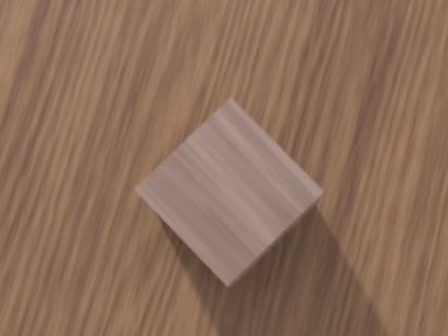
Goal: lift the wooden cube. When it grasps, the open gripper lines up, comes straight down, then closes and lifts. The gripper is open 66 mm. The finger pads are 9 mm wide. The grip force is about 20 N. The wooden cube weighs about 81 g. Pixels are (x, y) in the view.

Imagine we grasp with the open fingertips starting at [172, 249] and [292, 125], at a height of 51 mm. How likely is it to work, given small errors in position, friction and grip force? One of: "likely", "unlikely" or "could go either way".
could go either way
